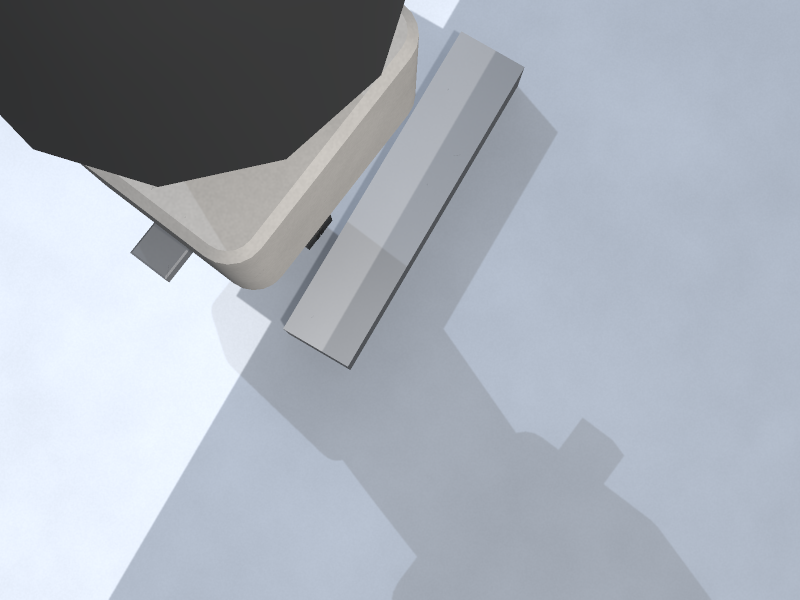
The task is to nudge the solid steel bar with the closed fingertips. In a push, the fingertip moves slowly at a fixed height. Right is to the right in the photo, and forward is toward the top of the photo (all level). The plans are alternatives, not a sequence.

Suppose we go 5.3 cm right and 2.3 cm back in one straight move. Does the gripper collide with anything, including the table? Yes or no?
Yes

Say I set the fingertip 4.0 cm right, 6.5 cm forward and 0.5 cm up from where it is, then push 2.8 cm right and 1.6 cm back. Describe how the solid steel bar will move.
It slides, and turns clockwise by about 20° (seen from above).

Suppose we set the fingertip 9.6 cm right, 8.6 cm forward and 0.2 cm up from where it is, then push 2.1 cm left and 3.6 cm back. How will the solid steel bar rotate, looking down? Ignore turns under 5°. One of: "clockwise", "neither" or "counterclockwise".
neither

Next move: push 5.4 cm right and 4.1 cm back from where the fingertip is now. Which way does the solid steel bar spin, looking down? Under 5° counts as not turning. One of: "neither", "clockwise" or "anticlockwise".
anticlockwise

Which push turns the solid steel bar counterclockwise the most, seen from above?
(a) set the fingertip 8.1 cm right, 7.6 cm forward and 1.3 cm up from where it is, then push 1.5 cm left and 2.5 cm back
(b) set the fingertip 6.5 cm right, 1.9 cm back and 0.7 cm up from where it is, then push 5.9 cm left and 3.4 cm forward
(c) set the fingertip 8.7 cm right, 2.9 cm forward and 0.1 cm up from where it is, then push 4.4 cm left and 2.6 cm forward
(c)

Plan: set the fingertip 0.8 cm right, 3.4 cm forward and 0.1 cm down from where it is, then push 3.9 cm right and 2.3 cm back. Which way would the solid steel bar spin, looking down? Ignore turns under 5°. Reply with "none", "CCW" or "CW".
CW

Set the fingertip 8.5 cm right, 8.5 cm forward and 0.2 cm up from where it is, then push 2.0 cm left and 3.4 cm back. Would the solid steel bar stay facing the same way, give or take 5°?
Yes.

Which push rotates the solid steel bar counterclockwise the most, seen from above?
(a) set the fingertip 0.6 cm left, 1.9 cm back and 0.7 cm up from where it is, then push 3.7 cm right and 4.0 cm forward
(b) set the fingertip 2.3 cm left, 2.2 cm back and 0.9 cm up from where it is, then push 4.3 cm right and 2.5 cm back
(b)
